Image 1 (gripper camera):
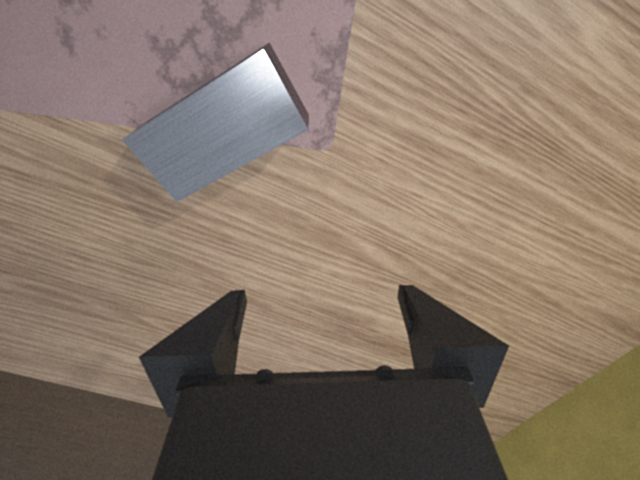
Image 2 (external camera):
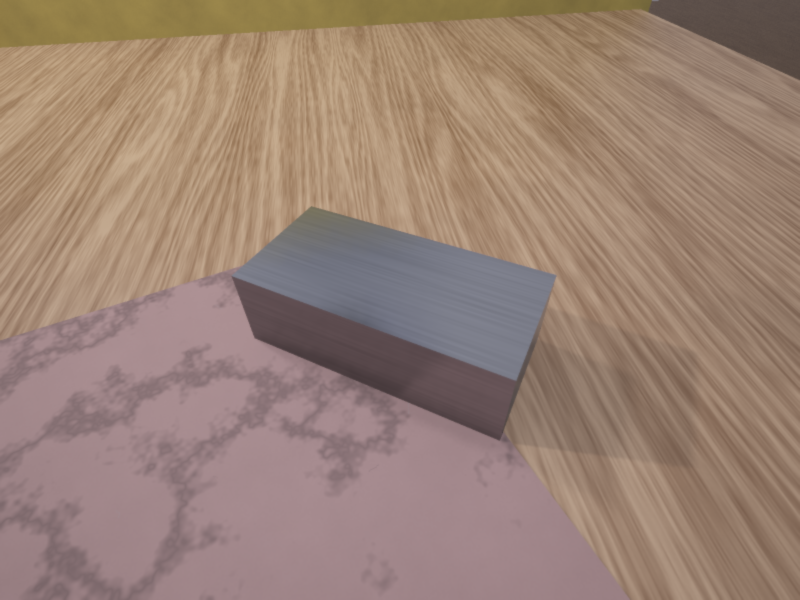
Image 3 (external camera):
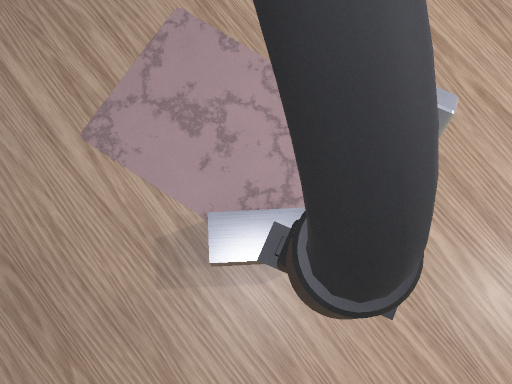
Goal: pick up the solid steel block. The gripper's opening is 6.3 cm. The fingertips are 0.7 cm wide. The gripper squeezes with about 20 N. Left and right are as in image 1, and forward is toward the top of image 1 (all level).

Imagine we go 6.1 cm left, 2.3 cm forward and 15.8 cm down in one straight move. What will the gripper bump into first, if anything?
The solid steel block
